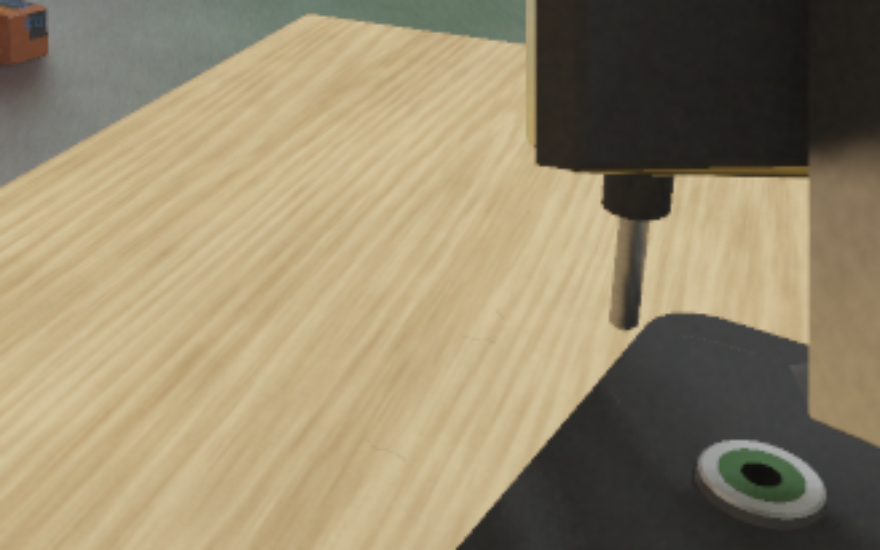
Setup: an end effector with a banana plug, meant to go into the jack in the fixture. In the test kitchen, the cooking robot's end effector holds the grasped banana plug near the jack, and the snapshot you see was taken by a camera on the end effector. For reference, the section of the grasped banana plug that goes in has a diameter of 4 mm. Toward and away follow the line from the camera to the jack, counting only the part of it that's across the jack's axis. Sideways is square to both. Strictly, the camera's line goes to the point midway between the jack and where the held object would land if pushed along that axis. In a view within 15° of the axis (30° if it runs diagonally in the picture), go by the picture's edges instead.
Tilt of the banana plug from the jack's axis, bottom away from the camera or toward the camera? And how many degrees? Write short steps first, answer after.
Bottom at (623, 325)
20 mm back along its center line: (637, 192)
If it were straight, that would be at (641, 191)
The difference has a component of 1.8 px toward the camera
At about 2.87 px/mm, that's 1.8 / 2.87 = 0.6 mm
Its back end leans asin(0.6 / 20) = 2° that way, so its bottom points away from the camera
Answer: Away, 2°
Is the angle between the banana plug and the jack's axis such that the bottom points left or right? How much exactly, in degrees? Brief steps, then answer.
Bottom at (623, 325)
20 mm back along its center line: (637, 192)
If it were straight, that would be at (641, 191)
The difference has a component of 3.9 px left
At about 7.89 px/mm, that's 3.9 / 7.89 = 0.5 mm
Its back end leans asin(0.5 / 20) = 1° that way, so its bottom points right
Answer: Right, 1°
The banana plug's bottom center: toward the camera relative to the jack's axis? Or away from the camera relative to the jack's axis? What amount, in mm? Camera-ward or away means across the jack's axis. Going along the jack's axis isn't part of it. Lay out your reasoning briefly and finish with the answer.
Bottom at (623, 325), jack at (761, 474)
Gap along the axis ≈ 2.2 mm
Pushed straight in, it lands at (621, 339)
Its miss has a component of 99.2 px away from the camera
Scale that way ≈ 4.2 px/mm
Offset = 99.2 / 4.2 = 23.6 mm
Answer: Away, 23.6 mm
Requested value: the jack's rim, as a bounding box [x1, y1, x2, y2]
[740, 462, 782, 487]
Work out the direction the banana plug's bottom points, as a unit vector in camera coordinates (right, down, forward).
[-0.01, 0.94, 0.33]
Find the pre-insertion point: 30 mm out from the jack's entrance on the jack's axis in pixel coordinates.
(806, 235)
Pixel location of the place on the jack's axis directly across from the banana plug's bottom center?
(764, 458)
